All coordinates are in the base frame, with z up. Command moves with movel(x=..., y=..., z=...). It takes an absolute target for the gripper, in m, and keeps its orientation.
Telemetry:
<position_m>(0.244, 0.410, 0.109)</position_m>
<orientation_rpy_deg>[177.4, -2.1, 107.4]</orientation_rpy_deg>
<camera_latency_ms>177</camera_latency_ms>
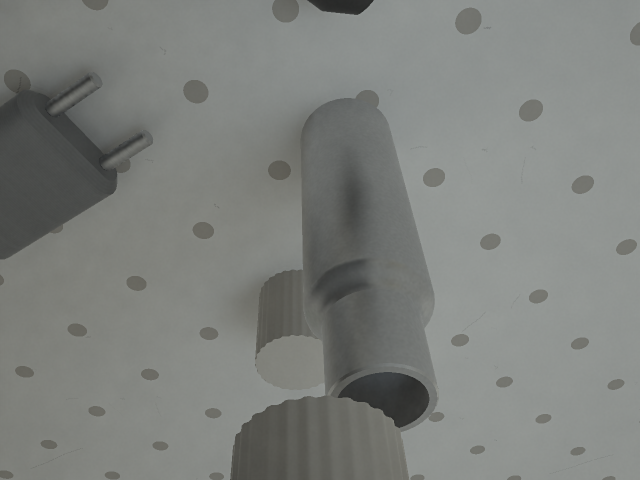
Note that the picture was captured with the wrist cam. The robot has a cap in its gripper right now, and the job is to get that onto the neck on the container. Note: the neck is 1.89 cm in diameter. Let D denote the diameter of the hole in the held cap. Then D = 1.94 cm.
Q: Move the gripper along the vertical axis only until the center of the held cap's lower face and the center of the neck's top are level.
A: movel(x=0.244, y=0.410, z=0.099)
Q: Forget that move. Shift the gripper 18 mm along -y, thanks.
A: movel(x=0.244, y=0.392, z=0.109)
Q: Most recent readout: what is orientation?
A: [177.4, -2.1, 107.4]
